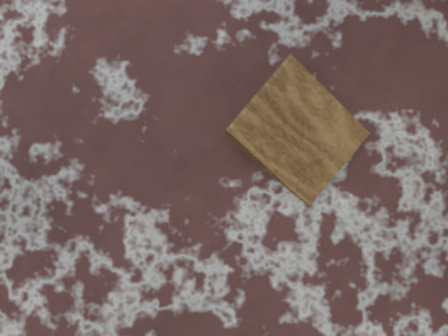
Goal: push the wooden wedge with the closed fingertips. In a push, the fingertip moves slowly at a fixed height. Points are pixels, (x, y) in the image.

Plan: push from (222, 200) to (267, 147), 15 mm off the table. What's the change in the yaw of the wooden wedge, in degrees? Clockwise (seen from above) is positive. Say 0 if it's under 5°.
0
